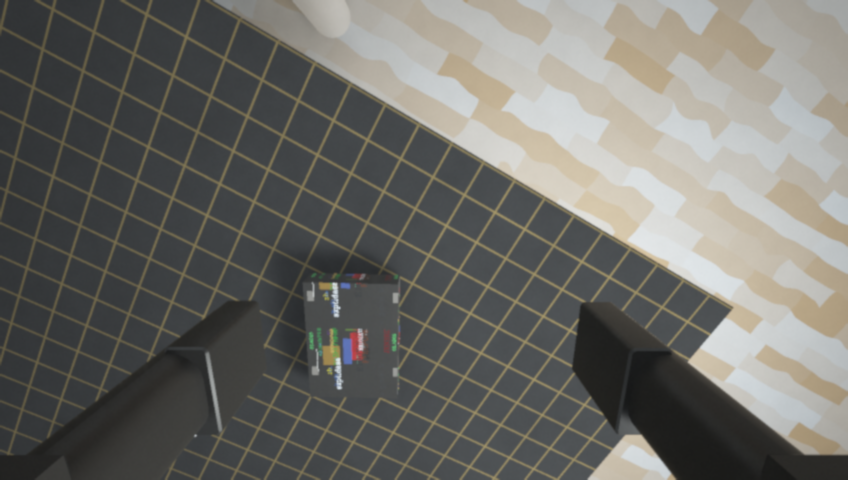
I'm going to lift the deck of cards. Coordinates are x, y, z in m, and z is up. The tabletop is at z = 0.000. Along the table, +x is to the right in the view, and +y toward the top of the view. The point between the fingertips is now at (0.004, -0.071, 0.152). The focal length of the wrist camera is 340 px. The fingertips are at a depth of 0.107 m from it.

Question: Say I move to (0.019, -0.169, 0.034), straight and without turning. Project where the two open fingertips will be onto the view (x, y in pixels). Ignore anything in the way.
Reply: (372, 372) and (508, 372)

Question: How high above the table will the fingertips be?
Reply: 0.034 m

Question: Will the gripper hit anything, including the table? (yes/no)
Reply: no

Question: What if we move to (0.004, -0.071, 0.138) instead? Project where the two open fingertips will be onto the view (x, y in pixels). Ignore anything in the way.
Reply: (281, 315) and (558, 316)

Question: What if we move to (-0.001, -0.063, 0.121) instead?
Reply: (282, 276) and (530, 277)
